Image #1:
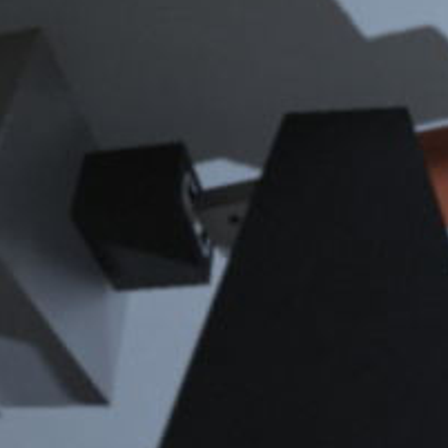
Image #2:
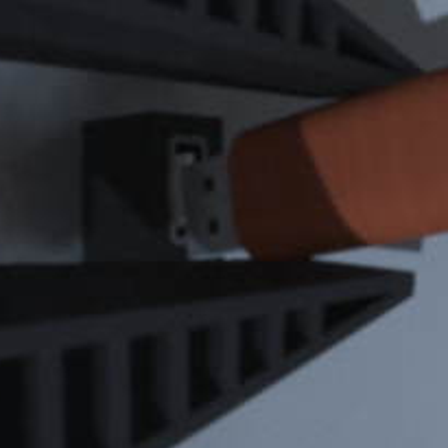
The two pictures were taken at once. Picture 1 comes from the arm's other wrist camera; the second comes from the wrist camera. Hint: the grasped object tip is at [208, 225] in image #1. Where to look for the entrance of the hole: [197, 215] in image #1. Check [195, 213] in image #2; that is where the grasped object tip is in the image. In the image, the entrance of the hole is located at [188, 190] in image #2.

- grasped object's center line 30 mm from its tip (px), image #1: [395, 188]
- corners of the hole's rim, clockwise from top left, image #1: [187, 177], [209, 227], [206, 251], [183, 201]
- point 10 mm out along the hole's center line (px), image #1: [260, 209]
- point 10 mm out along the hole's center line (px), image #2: [241, 188]
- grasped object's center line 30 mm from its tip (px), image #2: [374, 168]
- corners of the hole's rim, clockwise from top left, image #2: [174, 142], [201, 144], [202, 236], [175, 237]
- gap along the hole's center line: 1 mm
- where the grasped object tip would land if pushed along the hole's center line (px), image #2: [190, 213]
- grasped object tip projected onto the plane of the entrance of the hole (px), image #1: [202, 226]
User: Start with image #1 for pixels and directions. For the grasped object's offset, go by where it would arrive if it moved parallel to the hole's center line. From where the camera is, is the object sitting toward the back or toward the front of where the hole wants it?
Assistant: back
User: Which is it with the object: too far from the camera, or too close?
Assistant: Too far from the camera, 2 mm.
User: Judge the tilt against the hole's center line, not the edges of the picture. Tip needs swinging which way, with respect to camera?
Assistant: Toward the camera.
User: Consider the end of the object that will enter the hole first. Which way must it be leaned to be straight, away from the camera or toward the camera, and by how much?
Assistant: Toward the camera, 7°
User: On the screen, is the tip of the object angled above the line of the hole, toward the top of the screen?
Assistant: No
